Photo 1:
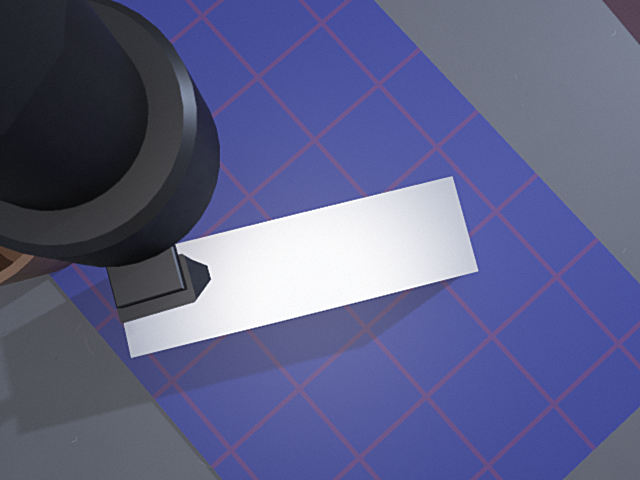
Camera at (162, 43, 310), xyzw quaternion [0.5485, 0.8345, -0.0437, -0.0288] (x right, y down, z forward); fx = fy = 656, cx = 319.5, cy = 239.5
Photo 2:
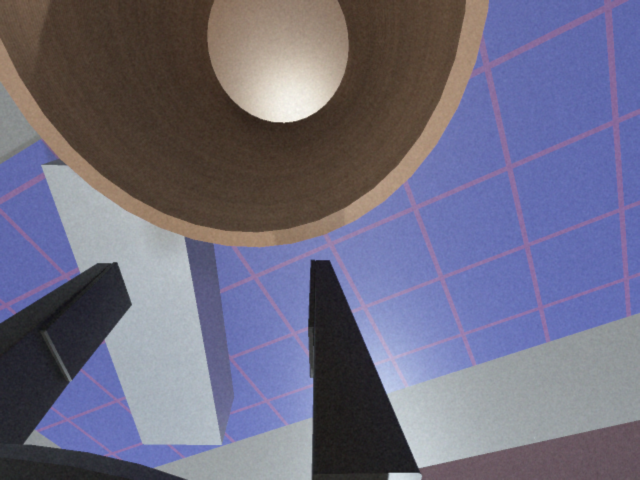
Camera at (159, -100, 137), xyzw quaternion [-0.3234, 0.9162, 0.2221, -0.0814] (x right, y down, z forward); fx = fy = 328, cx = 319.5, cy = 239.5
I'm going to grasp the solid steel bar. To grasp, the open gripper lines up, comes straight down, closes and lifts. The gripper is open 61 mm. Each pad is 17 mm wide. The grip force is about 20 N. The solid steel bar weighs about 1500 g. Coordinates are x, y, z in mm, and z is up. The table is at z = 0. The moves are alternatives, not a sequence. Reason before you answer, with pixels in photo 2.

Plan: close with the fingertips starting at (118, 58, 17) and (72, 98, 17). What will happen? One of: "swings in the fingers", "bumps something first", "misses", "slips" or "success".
Open fingertips: (192, 385) and (226, 452)
Their height above the table: 17 mm
Way in: a finger hits the solid steel bar at (198, 403).
Answer: bumps something first

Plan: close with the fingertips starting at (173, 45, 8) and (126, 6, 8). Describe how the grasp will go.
Open fingertips: (112, 307) and (236, 305)
Their height above the table: 8 mm
Way in: clear.
The fingers overlap it by 22 mm from their tips.
Width at the pads: 43 mm
Once gripped, the pads press on it head-on.
Weight: about 1500 g
Center of mass: (167, 316), 1 mm horizontally from the middle of where it's gripped
The pads can hold that.
Answer: It's held firmly, and lifts cleanly.
